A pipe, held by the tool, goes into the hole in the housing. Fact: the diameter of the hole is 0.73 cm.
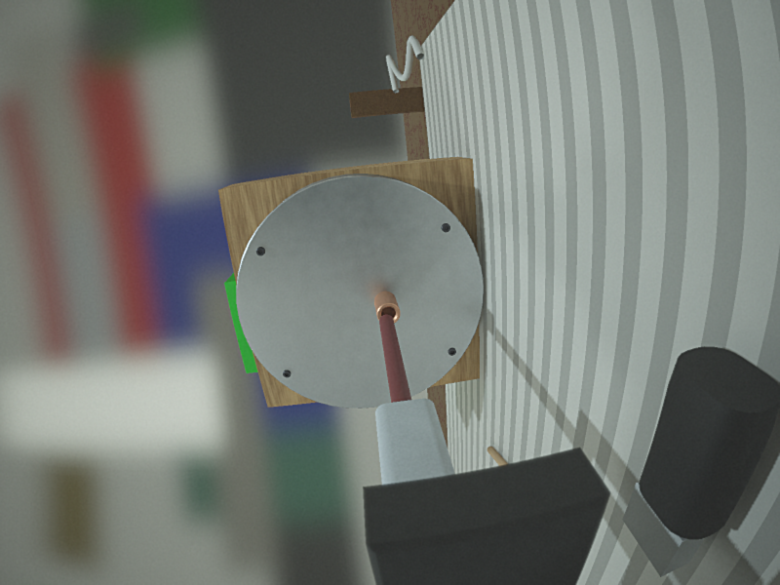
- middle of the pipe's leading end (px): x=386, y=321
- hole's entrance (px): x=388, y=314
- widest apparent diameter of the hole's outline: 15 px
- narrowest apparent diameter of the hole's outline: 14 px
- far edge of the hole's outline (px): x=390, y=320
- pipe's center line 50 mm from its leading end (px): x=396, y=374
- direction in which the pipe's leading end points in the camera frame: [-0.08, -0.33, 0.94]
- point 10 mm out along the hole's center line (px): x=391, y=322
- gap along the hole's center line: 3.7 mm
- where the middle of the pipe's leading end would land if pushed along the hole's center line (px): x=385, y=318

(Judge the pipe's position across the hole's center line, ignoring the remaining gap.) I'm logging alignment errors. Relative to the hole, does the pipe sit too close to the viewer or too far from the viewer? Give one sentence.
It sits too far from the viewer.

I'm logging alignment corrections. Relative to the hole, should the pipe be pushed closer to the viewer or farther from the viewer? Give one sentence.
It should be pushed closer to the viewer.

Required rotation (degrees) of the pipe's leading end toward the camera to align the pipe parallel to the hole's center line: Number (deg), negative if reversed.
1

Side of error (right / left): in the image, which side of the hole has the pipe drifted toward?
Left
